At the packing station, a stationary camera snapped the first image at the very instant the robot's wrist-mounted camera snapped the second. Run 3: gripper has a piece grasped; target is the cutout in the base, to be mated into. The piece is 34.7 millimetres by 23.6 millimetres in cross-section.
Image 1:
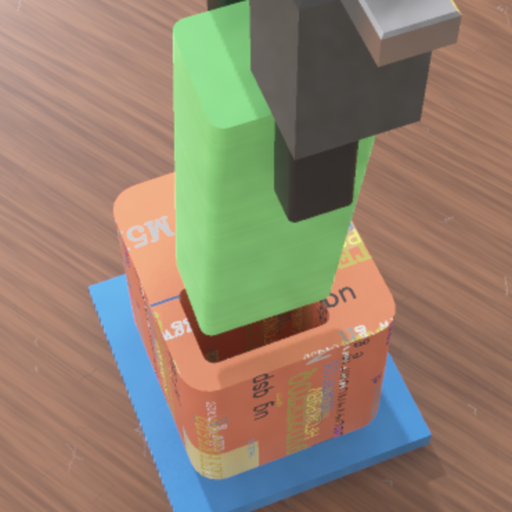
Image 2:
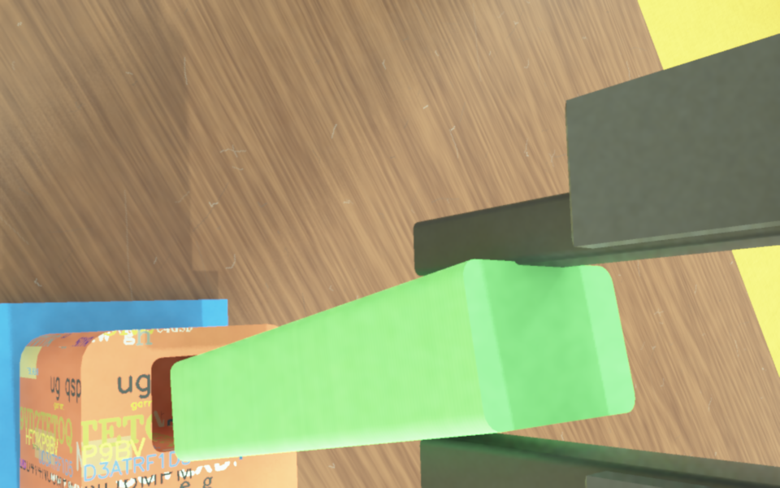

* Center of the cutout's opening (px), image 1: (253, 306)
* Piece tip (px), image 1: (253, 275)
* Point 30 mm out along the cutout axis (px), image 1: (252, 244)
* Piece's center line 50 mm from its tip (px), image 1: (265, 184)
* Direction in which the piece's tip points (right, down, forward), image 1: [-0.01, 0.39, 0.92]
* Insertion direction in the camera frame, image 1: [0.05, 0.52, 0.85]
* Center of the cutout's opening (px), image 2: (215, 398)
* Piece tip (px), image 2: (238, 405)
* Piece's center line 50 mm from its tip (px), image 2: (353, 381)
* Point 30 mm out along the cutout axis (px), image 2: (272, 405)
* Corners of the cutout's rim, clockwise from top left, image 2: (150, 358), (270, 349), (273, 435), (152, 454)
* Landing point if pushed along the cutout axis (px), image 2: (213, 402)
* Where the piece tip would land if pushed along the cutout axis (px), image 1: (253, 303)
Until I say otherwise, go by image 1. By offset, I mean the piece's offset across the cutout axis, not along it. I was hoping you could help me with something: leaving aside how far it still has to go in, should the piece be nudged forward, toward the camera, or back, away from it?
forward
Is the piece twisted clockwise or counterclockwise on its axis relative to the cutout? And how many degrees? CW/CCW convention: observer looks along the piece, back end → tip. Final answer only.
Clockwise, 1.4°
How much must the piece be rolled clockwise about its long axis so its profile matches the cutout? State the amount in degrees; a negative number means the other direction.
-1.4
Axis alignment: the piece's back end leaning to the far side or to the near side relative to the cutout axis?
Near side
